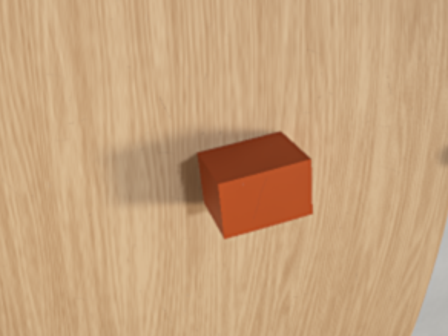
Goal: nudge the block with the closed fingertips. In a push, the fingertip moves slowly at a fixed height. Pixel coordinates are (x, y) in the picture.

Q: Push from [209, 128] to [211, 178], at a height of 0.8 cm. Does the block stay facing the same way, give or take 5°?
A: No.
